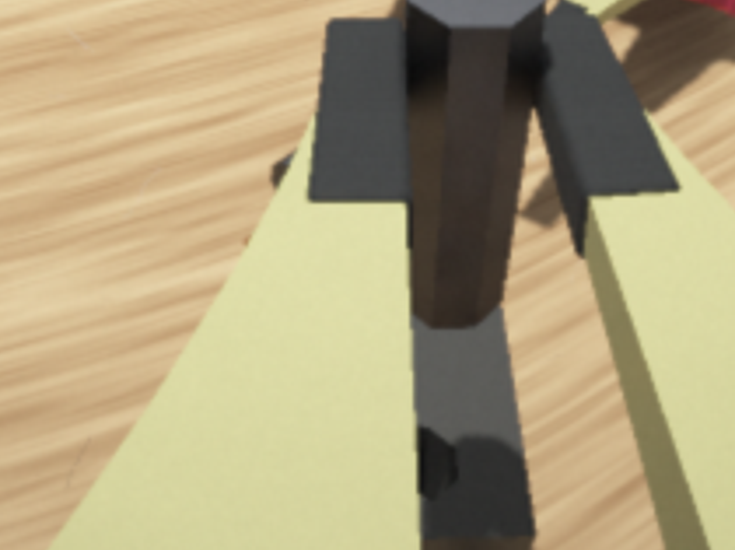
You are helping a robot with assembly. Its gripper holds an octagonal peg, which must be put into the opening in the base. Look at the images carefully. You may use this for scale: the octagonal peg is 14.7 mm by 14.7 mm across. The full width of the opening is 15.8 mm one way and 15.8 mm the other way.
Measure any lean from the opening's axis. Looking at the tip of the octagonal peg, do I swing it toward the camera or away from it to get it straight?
Toward
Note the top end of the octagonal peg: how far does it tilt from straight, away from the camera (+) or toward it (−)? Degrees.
-7°
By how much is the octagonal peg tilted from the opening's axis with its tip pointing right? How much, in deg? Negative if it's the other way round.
6
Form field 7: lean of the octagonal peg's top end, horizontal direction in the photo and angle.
Left, 6°
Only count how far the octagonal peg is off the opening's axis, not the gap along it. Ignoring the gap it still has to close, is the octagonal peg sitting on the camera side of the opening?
No
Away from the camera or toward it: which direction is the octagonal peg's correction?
Toward the camera.
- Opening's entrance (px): (412, 463)
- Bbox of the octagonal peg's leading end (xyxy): [399, 246, 502, 329]
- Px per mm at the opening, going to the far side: 4.7
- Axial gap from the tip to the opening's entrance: 46.9 mm
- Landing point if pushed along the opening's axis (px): (403, 443)
